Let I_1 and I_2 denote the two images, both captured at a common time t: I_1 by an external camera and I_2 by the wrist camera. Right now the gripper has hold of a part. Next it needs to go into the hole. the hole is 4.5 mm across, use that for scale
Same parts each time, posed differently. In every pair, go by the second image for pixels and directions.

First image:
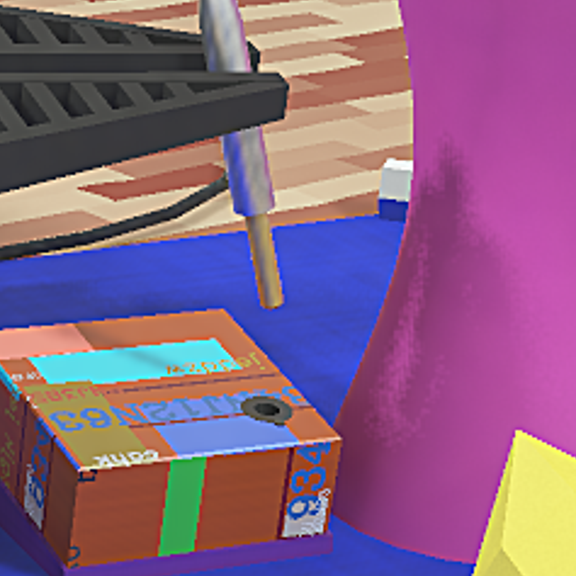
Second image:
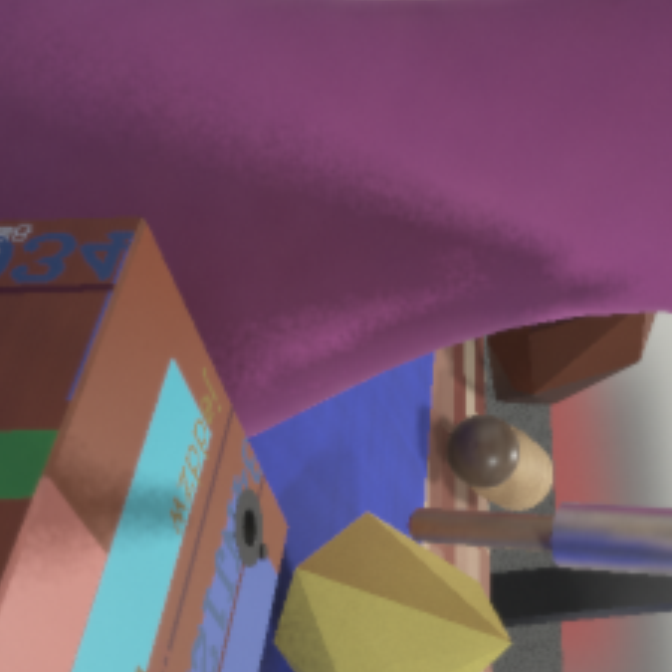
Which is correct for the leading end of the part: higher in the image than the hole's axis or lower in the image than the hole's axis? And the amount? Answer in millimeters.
0 mm
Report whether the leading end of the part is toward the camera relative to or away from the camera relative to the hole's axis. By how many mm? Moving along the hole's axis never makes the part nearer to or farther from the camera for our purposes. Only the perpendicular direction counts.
Toward, 2 mm
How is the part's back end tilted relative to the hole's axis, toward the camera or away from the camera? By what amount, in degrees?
Toward, 17 degrees
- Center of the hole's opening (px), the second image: [249, 527]

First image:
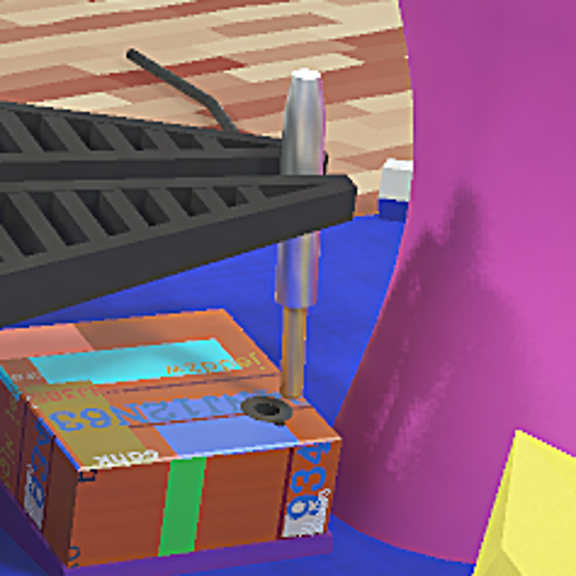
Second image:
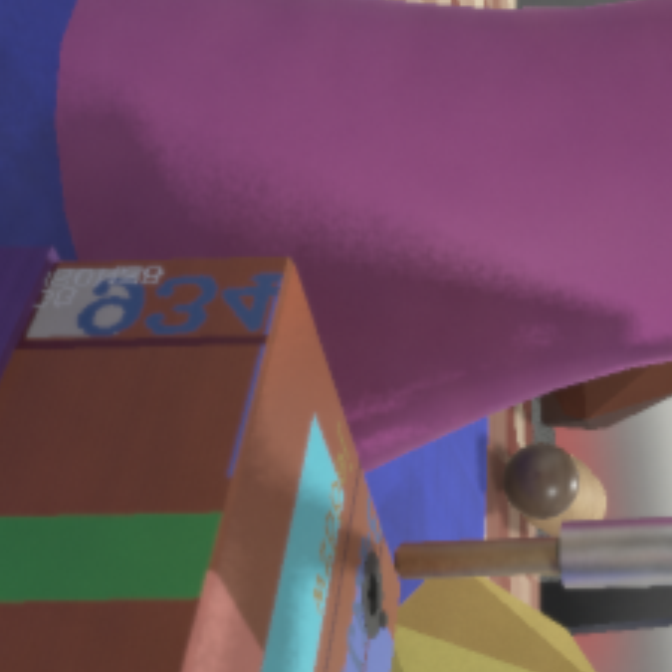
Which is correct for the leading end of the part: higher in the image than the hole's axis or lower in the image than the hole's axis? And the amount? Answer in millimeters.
Higher, 4 mm
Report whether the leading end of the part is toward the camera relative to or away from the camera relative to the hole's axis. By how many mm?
Away, 3 mm
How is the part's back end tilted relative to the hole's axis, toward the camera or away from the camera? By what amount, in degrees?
Toward, 6 degrees
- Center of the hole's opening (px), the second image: [372, 595]

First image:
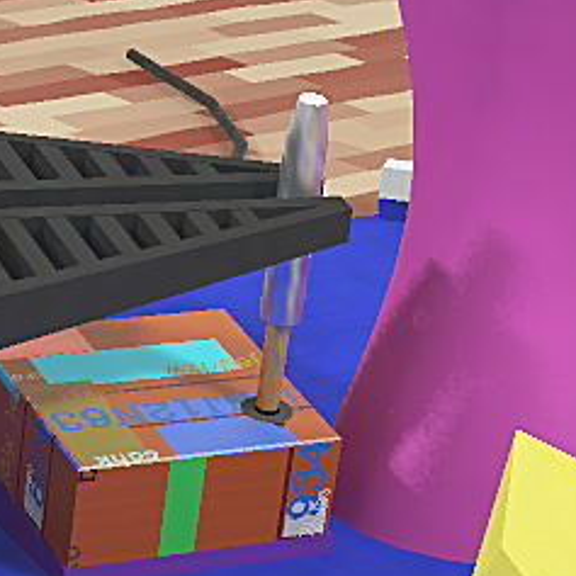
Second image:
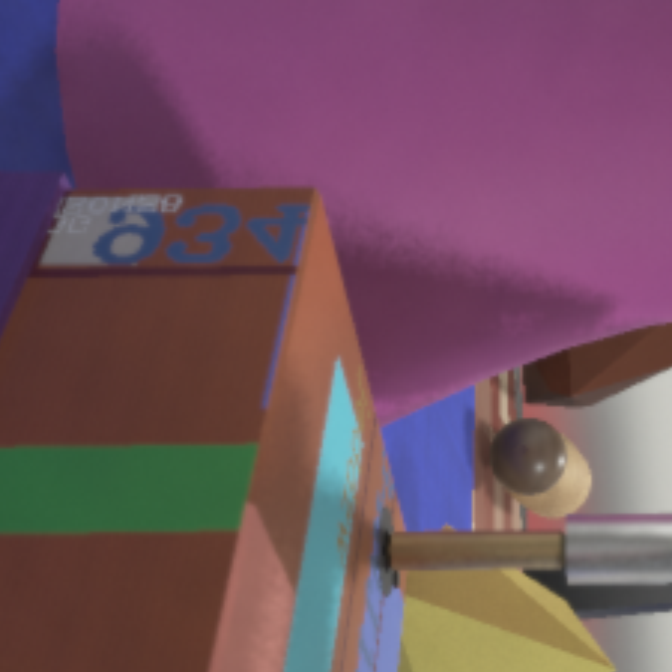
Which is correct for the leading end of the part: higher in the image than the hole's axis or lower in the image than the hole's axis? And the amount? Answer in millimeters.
0 mm
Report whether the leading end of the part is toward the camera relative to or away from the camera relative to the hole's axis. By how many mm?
0 mm
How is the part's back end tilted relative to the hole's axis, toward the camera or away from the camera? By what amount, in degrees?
0 degrees
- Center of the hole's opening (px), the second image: [386, 551]

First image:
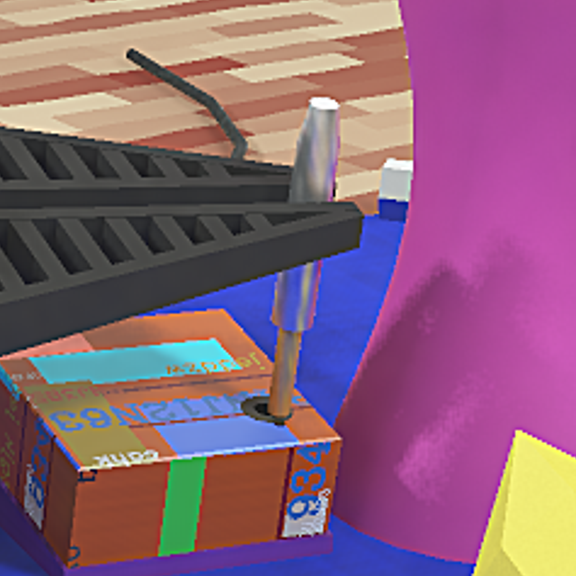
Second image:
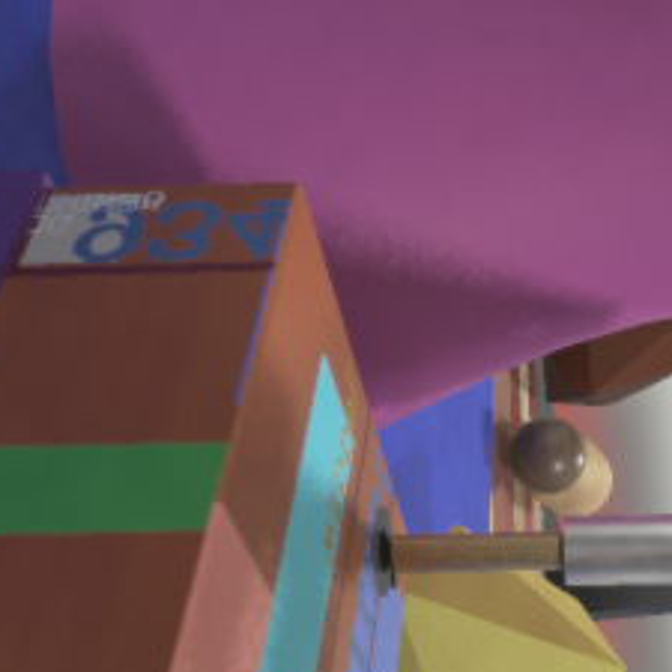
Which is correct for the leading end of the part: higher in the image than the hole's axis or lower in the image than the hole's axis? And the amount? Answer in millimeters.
0 mm
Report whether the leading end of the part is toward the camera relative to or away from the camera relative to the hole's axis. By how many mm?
Away, 2 mm
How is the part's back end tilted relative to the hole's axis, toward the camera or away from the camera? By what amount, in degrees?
0 degrees
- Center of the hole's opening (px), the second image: [383, 551]

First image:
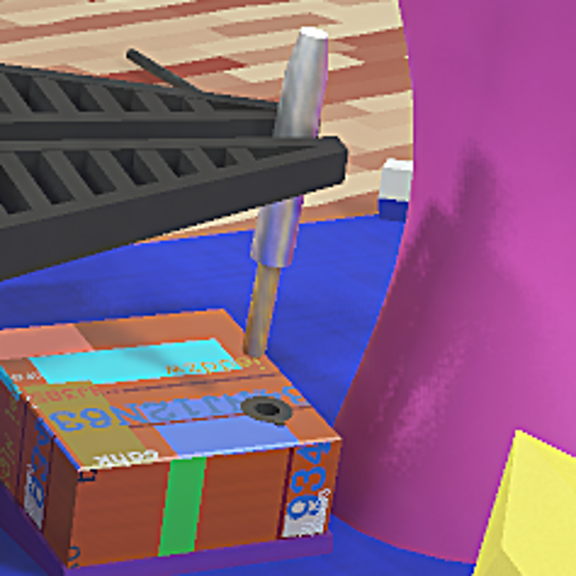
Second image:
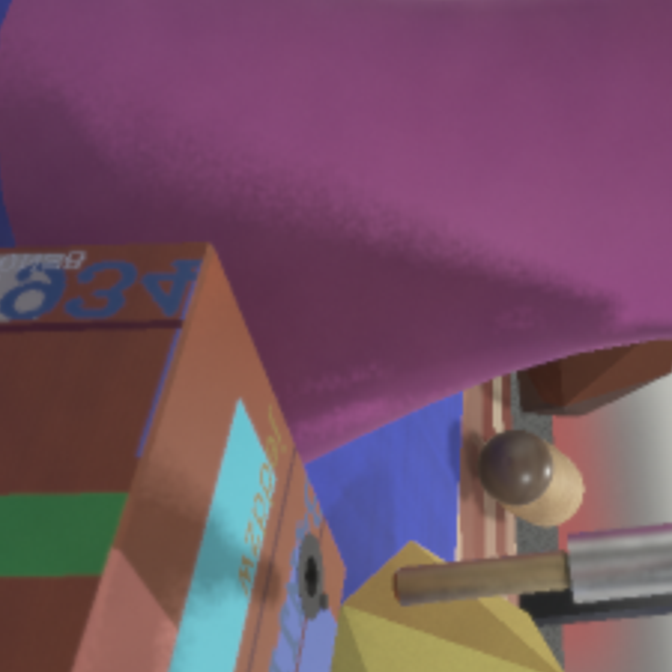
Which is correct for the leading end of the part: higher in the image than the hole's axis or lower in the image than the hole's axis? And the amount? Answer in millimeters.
Lower, 1 mm
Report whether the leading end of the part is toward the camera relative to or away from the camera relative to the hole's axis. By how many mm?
Toward, 4 mm
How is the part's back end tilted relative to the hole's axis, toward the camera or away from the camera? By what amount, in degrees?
0 degrees
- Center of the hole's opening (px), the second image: [311, 576]

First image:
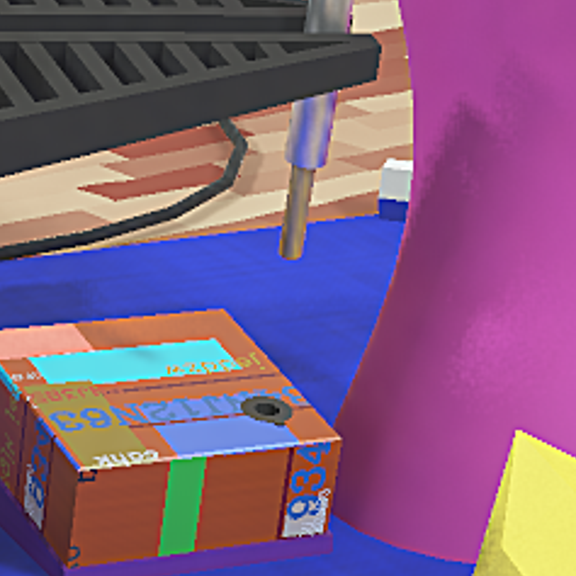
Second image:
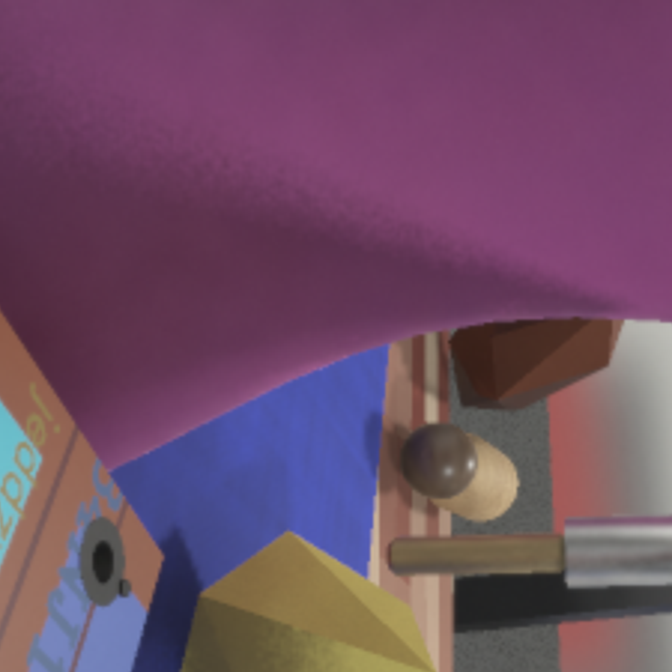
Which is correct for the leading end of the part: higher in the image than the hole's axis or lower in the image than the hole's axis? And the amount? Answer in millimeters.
0 mm
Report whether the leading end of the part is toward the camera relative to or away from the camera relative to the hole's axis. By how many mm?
0 mm
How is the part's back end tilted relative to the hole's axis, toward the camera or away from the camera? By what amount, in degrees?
Away, 1 degree
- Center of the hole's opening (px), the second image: [102, 561]
